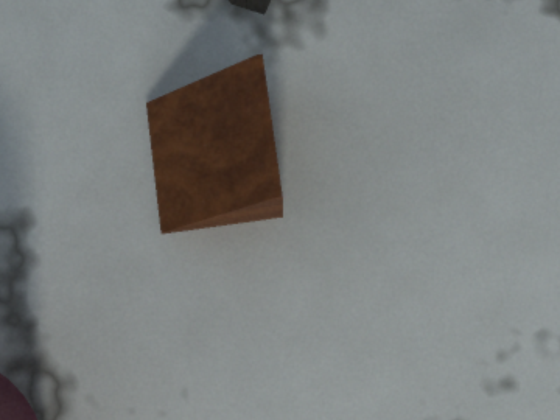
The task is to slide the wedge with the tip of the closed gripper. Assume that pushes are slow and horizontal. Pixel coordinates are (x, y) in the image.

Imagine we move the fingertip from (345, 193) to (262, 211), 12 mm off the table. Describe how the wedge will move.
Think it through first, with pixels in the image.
In the image, it goes mostly left.
The center of mass is at (229, 149).
The push's line passes below the center of mass.
Pushing left, below the center of mass, turns it clockwise.
Answer: It slides, and turns clockwise by about 30° (seen from above).
